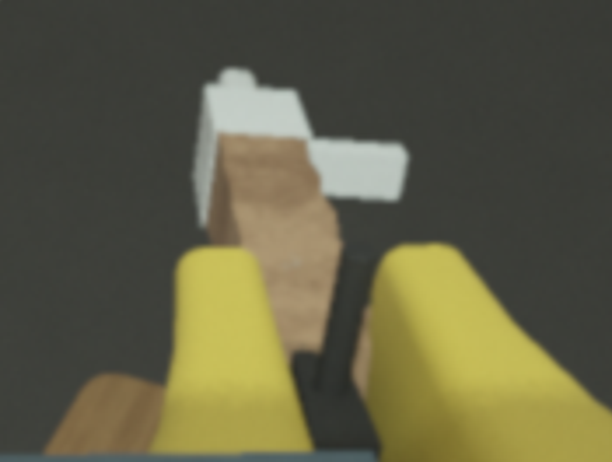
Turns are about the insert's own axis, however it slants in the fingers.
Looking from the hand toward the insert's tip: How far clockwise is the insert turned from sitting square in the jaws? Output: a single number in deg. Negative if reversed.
5

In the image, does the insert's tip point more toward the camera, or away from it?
Away
